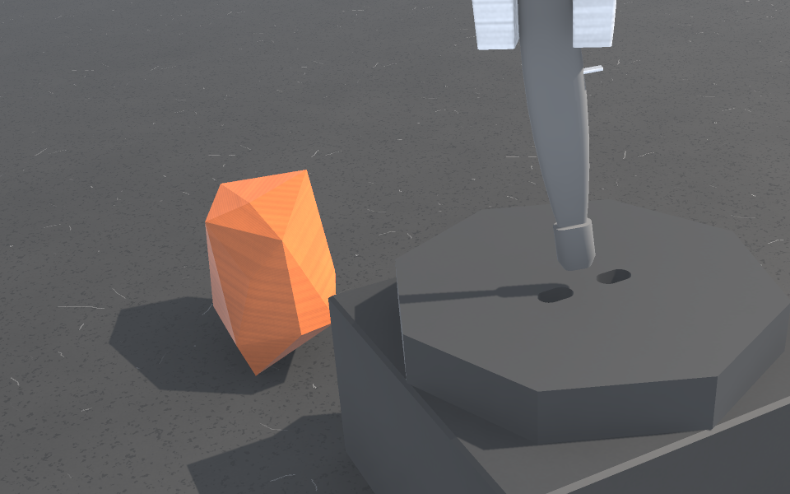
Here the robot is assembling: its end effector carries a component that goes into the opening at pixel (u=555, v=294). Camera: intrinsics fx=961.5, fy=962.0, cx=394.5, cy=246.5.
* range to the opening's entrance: 22.7 cm
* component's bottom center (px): [577, 265]
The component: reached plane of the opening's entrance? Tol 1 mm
no
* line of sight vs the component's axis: 62°
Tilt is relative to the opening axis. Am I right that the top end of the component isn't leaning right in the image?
Yes
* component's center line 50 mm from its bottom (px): [551, 58]
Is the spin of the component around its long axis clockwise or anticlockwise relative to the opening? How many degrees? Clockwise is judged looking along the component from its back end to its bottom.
clockwise, 25°
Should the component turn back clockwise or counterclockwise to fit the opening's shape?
counterclockwise
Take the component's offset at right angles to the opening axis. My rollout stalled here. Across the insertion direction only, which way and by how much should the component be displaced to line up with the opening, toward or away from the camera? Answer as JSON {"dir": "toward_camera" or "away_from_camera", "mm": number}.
{"dir": "toward_camera", "mm": 4.1}
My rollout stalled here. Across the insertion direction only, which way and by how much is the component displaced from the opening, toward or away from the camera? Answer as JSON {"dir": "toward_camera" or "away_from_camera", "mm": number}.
{"dir": "away_from_camera", "mm": 4.1}
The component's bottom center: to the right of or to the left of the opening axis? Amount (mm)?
right, 4.9 mm
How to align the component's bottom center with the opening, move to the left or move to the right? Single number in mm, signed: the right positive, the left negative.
-4.9
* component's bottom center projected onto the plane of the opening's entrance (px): [577, 286]
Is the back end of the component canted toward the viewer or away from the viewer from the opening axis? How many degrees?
0°
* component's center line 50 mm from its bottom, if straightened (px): [581, 55]
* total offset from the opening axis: 6.4 mm
